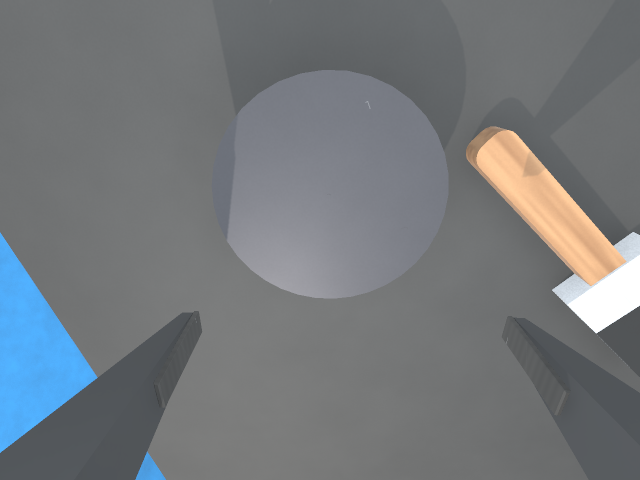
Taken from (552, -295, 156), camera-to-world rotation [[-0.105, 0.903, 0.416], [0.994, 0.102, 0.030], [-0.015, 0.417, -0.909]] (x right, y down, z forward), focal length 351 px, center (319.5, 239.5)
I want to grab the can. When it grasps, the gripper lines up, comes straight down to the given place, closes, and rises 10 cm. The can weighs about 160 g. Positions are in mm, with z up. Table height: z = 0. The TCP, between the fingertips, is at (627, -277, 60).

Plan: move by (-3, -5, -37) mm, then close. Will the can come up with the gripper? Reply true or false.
false

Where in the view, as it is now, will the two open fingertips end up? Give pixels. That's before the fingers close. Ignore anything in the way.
(217, 260) and (455, 264)

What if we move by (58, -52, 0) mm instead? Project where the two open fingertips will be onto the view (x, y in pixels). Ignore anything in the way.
(77, 425) and (330, 430)

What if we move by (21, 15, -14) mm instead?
(250, 344) and (506, 348)

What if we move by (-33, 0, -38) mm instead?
(228, 194) and (486, 198)

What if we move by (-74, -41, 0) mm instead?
(26, 68) and (438, 72)
